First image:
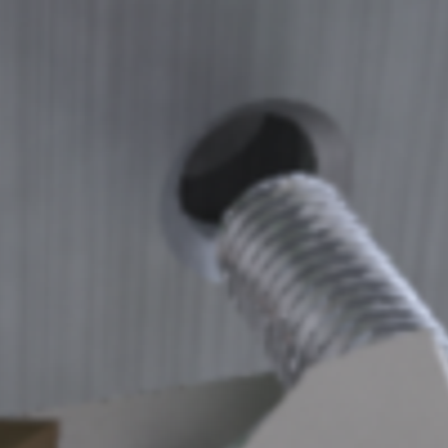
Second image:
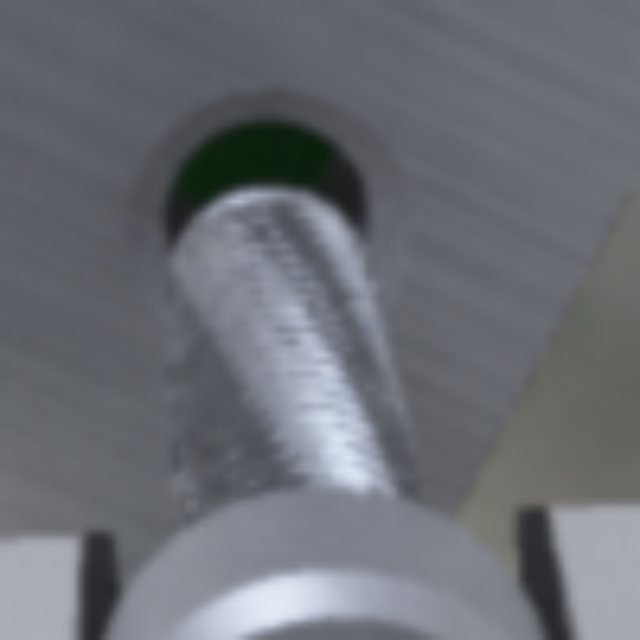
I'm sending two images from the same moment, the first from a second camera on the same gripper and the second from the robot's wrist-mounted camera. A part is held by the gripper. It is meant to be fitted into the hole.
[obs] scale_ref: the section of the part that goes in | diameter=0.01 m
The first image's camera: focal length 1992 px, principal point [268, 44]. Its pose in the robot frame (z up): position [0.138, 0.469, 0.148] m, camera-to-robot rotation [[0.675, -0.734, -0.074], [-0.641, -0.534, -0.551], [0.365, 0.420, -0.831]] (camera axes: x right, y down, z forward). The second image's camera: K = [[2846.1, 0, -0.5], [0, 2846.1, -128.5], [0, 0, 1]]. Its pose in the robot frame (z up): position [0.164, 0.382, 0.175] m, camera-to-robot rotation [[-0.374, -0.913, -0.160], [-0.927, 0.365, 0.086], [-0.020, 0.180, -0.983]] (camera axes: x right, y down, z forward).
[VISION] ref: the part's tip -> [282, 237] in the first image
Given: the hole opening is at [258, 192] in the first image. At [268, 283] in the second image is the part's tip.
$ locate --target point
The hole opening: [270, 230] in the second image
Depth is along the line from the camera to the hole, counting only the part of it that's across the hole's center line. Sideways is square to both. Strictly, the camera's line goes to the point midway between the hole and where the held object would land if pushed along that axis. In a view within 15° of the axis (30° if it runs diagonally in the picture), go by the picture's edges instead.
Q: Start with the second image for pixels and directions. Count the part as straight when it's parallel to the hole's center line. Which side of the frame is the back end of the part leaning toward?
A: Left
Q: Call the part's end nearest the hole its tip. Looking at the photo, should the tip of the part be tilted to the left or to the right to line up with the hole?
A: To the left.
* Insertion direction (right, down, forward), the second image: [0.02, -0.18, 0.98]
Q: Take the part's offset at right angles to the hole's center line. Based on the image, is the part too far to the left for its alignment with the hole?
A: Yes
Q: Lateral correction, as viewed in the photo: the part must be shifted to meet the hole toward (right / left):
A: Right
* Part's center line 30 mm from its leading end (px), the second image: [306, 566]
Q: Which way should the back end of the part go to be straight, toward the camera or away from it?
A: Toward the camera, by 2°.
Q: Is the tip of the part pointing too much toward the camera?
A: Yes
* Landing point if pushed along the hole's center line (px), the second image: [259, 242]
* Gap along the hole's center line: 6.3 mm
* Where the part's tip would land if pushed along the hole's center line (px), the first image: [248, 191]
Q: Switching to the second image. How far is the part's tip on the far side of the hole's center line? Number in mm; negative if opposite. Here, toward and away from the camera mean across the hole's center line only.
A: 0.5
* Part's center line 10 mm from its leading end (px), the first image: [336, 318]
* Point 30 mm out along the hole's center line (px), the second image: [325, 461]
